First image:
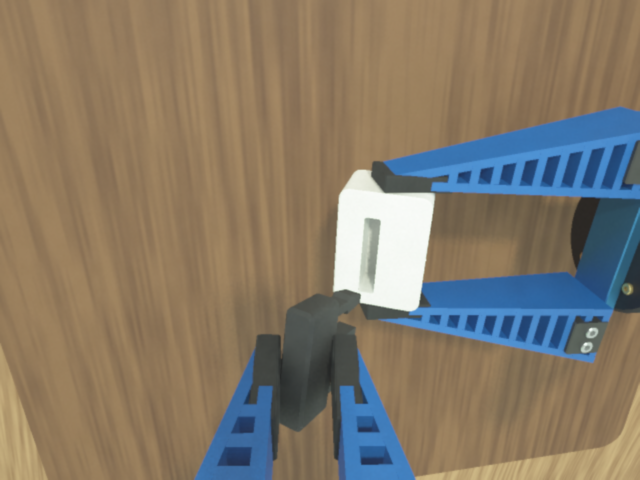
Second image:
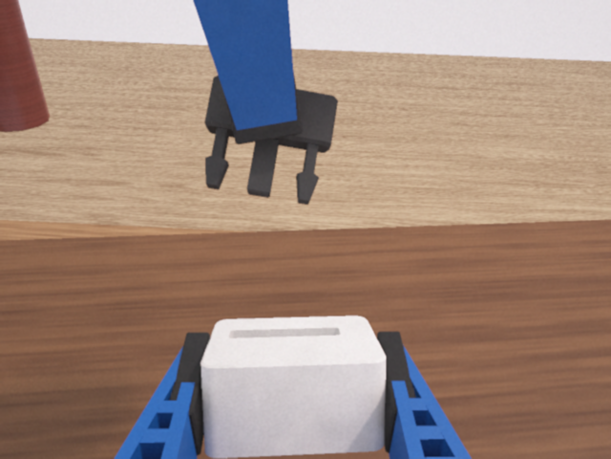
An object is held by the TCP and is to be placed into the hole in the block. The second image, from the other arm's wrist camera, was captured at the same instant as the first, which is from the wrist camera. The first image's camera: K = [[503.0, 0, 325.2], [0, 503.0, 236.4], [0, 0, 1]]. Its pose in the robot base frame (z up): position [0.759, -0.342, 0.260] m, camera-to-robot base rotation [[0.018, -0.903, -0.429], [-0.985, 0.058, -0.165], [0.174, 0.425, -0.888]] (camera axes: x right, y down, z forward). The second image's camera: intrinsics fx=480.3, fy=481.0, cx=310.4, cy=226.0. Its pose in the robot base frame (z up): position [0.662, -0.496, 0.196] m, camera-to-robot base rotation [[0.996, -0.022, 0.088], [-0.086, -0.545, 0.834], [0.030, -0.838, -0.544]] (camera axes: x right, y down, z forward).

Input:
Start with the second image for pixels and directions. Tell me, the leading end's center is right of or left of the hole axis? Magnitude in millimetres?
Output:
Left, 7 mm
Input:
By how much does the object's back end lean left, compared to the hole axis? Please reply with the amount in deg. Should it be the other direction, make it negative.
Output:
-10
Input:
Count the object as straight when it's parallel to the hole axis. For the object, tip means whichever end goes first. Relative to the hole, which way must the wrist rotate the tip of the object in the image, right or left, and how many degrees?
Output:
Right, 10 degrees
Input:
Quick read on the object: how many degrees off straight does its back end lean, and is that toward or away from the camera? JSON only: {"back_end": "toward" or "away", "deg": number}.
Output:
{"back_end": "away", "deg": 17}
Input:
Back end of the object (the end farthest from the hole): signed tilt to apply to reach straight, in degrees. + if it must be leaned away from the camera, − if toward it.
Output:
-17°
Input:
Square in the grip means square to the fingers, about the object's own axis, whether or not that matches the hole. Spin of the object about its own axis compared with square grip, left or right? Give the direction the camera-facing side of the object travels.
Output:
Left
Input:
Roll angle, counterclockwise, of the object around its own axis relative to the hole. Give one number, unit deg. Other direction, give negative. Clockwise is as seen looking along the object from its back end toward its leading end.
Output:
0
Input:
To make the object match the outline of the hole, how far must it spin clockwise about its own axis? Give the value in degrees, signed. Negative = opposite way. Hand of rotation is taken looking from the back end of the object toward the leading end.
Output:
0
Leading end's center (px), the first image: (347, 332)
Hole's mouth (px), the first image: (369, 256)
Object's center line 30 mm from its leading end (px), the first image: (296, 369)
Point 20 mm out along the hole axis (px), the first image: (359, 281)
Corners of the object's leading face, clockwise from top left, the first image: (344, 288), (361, 293), (349, 375), (333, 369)
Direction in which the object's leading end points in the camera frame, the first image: [0.51, -0.18, 0.84]
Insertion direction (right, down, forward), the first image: [0.24, -0.41, 0.88]
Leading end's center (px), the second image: (258, 194)
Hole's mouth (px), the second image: (285, 332)
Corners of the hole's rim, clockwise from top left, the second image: (230, 330), (338, 327), (341, 335), (228, 338)
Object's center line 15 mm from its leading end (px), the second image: (266, 145)
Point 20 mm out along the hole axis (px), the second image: (284, 268)
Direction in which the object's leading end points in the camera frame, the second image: [-0.15, 0.98, -0.16]
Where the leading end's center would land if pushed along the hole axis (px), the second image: (261, 333)
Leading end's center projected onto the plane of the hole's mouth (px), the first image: (368, 272)
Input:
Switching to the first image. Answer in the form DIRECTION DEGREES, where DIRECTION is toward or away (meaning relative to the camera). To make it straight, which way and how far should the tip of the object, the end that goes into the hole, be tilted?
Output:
toward 6
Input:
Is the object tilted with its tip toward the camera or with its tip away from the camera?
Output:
It's tilted 6° with its tip away from the camera.
